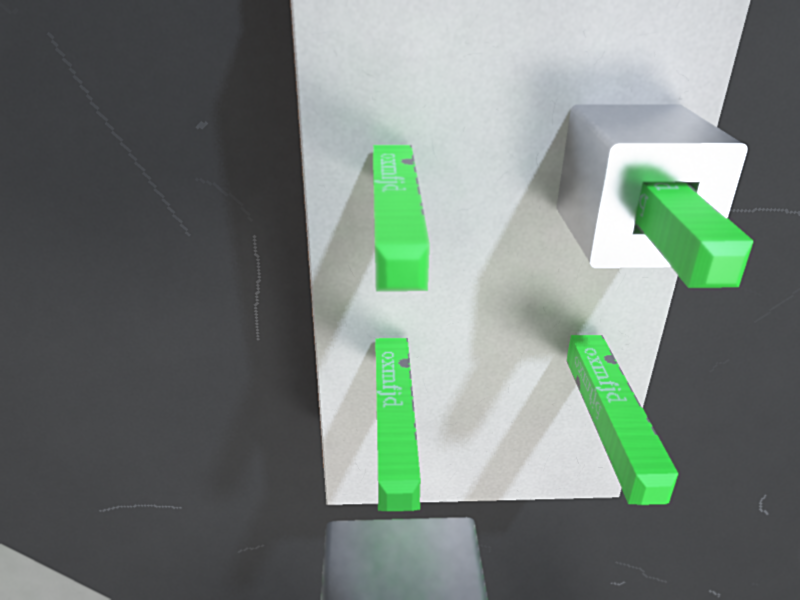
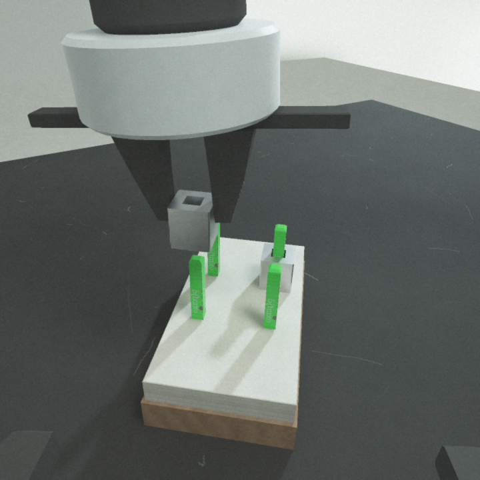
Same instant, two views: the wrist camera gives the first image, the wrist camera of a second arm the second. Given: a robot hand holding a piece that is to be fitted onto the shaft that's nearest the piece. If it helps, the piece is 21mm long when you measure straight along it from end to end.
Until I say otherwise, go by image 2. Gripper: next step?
It's lined up and straight, so guide it straight on.
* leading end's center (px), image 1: [399, 565]
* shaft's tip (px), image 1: [399, 502]
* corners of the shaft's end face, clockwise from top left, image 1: [386, 493], [412, 493], [411, 510], [386, 511]
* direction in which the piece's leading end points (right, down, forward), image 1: [-0.04, -0.52, 0.85]
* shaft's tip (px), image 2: [196, 257]
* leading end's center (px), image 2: [195, 240]
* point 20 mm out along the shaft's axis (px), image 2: [195, 222]
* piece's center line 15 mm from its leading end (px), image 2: [193, 212]
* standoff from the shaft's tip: 10.6 mm
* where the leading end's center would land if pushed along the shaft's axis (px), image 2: [195, 258]
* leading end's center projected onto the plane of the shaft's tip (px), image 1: [396, 504]
